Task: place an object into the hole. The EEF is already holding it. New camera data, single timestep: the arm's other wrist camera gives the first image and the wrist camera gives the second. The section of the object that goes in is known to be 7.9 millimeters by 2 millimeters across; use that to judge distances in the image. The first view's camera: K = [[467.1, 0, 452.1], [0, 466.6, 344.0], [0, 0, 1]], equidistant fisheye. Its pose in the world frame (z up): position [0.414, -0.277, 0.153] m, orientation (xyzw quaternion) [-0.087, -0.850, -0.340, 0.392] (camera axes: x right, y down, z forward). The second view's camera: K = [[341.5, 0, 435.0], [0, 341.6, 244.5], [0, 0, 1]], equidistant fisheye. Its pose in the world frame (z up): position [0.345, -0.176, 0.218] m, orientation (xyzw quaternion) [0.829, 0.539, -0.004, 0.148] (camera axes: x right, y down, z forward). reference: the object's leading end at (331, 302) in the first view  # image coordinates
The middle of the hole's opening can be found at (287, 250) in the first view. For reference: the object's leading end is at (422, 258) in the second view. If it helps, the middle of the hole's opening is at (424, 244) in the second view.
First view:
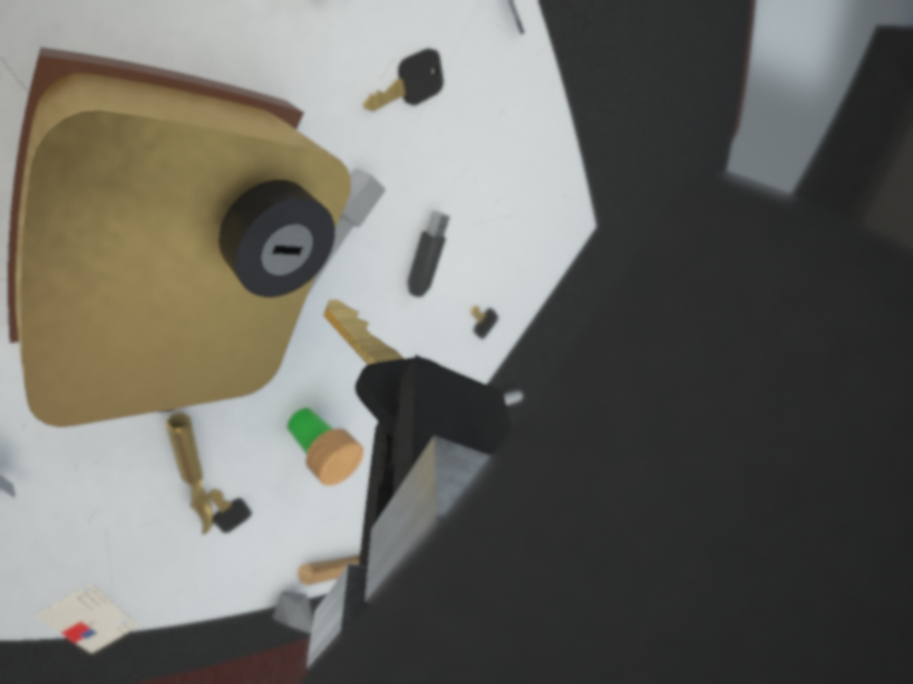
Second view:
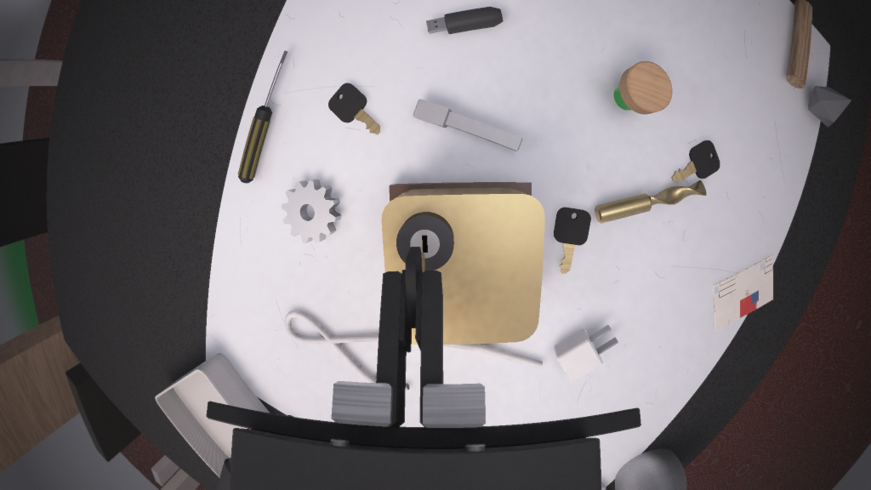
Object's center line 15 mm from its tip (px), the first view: (373, 347)
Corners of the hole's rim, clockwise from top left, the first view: (274, 244), (303, 246), (299, 255), (271, 254)
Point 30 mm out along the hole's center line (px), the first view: (357, 324)
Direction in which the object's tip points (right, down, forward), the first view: [-0.67, -0.62, 0.42]
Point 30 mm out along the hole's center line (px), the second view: (419, 262)
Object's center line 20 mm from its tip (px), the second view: (418, 273)
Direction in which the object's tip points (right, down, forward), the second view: [0.04, -0.25, 0.97]
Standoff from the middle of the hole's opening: 21.6 mm
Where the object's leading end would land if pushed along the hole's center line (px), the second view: (426, 245)
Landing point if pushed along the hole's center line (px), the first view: (284, 252)
